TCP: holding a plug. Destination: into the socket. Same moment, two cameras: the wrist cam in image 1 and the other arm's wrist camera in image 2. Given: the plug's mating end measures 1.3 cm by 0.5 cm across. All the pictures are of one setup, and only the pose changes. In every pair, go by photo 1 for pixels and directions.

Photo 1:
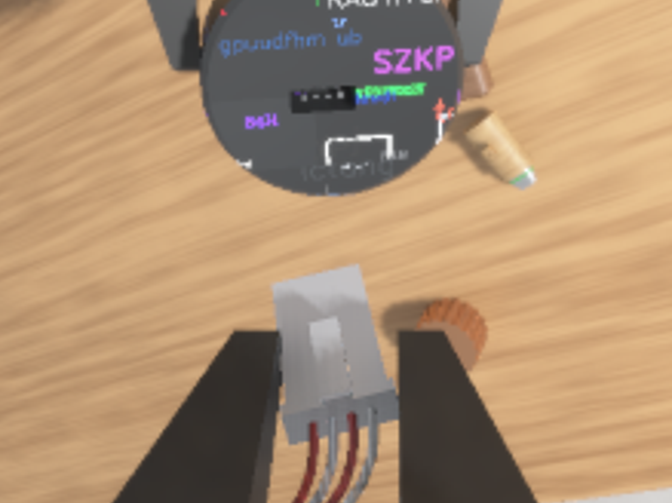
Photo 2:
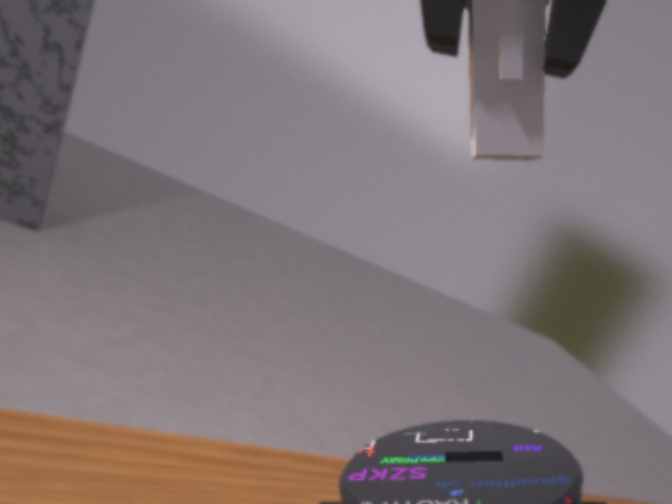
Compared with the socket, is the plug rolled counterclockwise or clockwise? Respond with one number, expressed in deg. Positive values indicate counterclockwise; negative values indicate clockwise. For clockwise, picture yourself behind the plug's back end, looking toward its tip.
9

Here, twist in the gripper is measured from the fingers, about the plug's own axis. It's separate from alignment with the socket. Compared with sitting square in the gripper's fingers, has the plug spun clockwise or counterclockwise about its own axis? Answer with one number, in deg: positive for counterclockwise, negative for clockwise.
9

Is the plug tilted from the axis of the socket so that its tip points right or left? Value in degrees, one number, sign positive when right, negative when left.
0

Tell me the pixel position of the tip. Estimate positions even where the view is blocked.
[318, 285]

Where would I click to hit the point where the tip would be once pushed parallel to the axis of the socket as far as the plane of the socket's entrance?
[286, 104]

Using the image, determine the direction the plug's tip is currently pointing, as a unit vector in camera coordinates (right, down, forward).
[-0.18, -0.54, 0.82]

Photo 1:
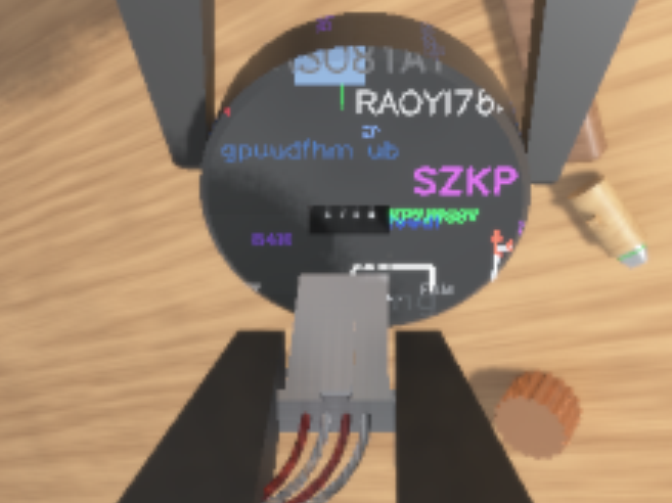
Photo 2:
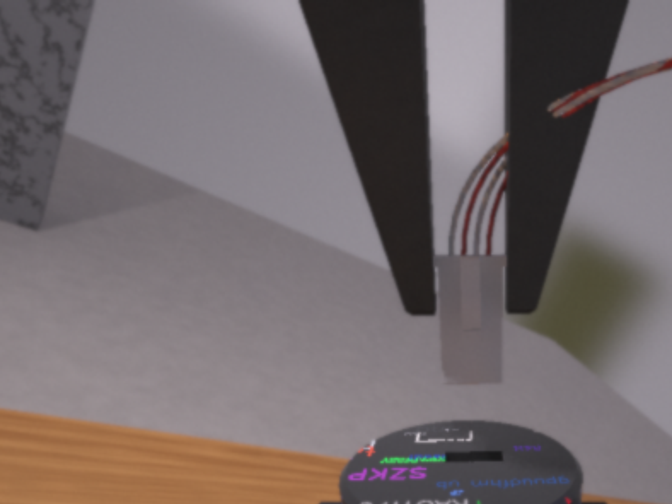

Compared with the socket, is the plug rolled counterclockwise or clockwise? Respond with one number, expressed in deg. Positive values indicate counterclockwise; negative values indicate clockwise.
0

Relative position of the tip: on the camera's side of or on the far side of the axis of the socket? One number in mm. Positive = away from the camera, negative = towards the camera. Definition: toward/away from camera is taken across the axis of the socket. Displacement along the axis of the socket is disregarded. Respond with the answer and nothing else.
0.0

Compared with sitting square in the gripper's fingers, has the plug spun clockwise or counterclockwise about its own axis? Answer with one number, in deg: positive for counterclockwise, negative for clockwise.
0

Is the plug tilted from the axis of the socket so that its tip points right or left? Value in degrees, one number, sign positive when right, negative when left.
0

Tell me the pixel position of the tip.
[344, 287]

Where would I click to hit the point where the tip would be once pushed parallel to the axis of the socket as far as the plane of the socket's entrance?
[349, 220]

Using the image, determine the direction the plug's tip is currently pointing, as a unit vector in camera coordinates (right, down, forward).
[-0.01, -0.52, 0.85]

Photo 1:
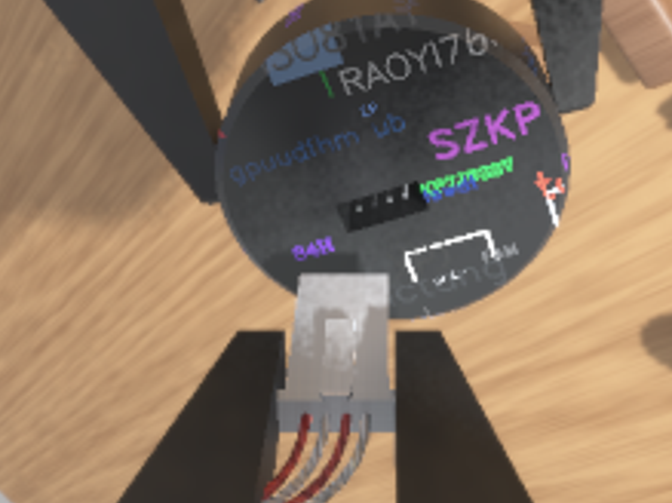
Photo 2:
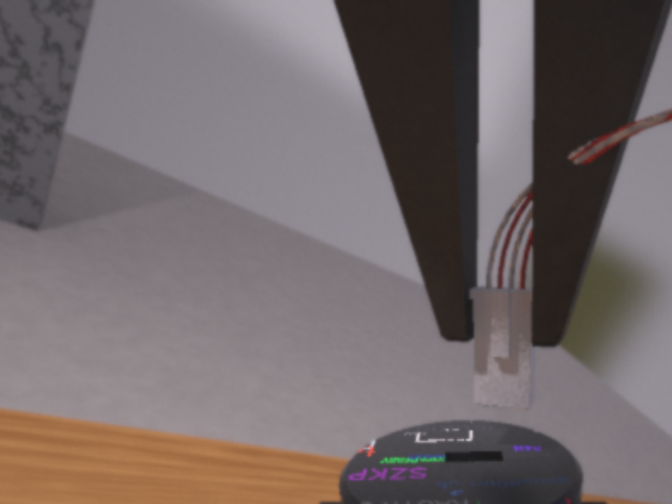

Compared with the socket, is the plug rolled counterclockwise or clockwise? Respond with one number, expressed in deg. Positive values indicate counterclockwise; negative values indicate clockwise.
-19

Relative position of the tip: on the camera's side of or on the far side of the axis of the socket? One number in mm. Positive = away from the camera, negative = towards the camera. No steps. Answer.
7.4

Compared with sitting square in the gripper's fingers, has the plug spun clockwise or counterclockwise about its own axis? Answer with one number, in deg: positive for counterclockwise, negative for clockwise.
0

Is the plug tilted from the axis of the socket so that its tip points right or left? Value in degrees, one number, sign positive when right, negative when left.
0

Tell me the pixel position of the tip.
[344, 287]

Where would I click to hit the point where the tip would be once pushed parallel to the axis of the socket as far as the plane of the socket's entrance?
[347, 245]

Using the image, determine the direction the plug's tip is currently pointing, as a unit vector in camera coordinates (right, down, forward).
[-0.01, -0.52, 0.85]

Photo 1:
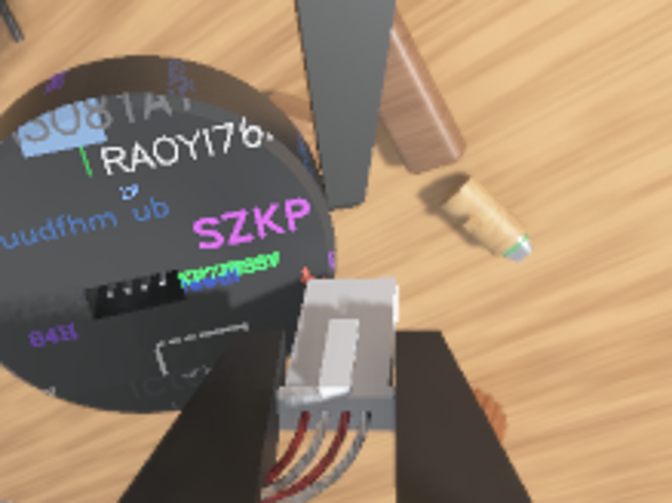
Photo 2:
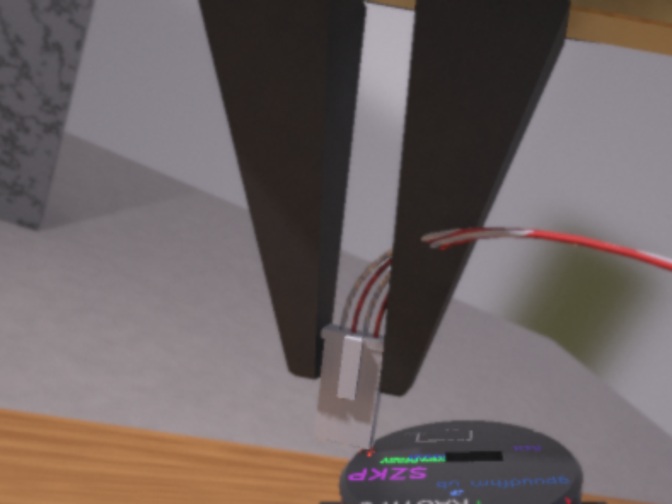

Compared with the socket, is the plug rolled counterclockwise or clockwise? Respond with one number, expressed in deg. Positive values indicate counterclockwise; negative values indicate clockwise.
-5

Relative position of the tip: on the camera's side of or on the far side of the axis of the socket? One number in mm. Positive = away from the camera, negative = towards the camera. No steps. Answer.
1.8

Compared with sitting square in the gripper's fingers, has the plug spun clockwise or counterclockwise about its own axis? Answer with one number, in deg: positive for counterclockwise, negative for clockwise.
3

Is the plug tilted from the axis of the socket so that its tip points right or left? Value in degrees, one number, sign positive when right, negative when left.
13

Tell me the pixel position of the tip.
[353, 291]

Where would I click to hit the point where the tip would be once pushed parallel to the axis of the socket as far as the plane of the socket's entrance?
[351, 282]

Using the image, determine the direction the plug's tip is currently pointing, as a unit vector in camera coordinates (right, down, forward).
[0.04, -0.48, 0.87]

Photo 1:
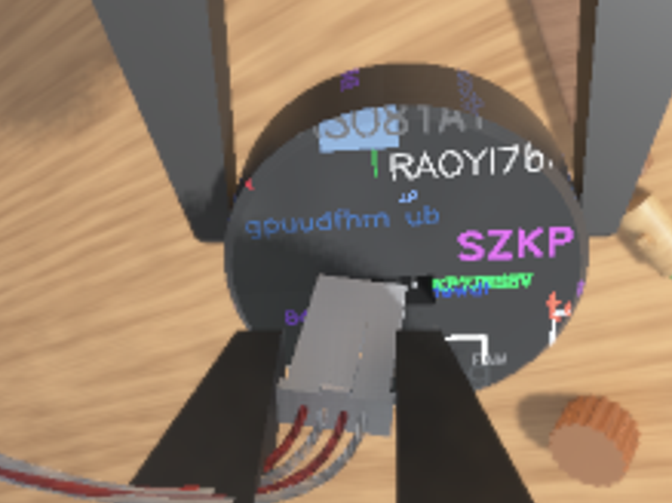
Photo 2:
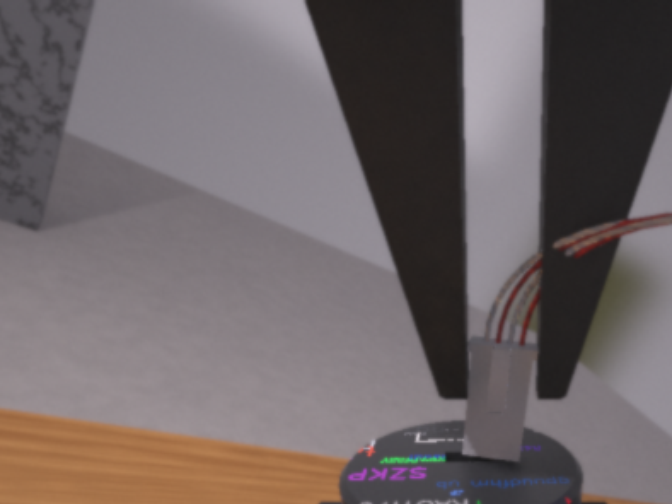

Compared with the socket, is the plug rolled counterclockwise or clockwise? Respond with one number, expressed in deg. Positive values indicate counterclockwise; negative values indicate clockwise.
-8

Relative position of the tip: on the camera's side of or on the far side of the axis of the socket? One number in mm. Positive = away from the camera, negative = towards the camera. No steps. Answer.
-0.4

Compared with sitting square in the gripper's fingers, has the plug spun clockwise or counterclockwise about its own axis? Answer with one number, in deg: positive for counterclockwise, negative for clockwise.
-5

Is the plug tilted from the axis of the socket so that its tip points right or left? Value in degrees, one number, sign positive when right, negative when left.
6

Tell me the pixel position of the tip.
[361, 293]

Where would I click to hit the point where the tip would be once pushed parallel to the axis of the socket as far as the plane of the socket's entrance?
[361, 289]

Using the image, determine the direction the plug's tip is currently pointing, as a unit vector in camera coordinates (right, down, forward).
[0.10, -0.47, 0.88]
